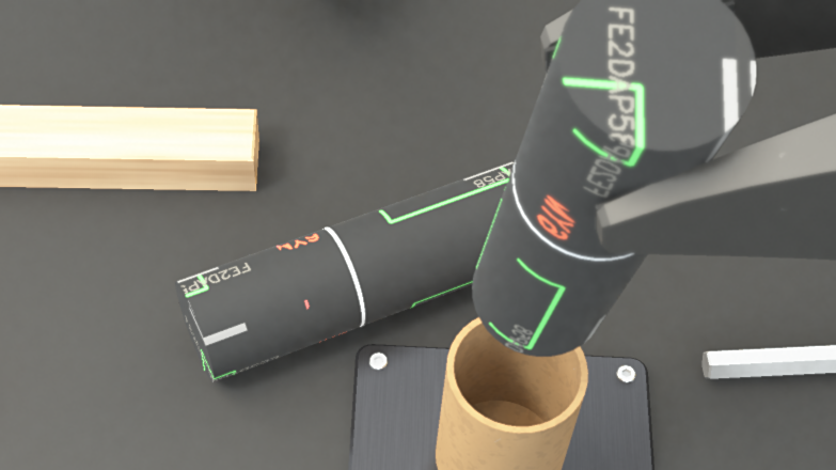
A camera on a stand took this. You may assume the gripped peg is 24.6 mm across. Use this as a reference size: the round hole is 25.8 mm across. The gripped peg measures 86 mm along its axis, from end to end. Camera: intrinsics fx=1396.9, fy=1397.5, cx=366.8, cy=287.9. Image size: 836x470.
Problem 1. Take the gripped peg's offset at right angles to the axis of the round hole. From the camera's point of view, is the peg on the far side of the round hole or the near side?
The near side

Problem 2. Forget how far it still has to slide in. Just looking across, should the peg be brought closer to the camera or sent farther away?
farther away

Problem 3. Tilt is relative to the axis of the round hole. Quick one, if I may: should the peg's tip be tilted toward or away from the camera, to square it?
Toward

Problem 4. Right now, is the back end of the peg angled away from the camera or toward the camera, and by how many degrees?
Toward the camera, 12 degrees

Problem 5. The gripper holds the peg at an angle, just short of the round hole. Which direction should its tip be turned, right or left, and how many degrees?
Right, 5 degrees

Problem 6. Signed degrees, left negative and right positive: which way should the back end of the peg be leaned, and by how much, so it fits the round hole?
-5°
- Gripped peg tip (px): (539, 292)
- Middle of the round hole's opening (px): (517, 369)
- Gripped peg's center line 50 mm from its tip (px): (597, 178)
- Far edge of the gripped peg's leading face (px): (554, 231)
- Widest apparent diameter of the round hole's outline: 128 px
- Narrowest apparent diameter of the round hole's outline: 110 px
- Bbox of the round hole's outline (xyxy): [454, 315, 580, 426]
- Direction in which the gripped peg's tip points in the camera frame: [-0.05, 0.34, 0.94]
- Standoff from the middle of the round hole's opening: 32.4 mm
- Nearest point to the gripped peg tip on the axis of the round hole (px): (536, 282)
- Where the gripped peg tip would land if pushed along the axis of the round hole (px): (520, 378)
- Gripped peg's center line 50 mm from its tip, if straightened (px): (579, 114)
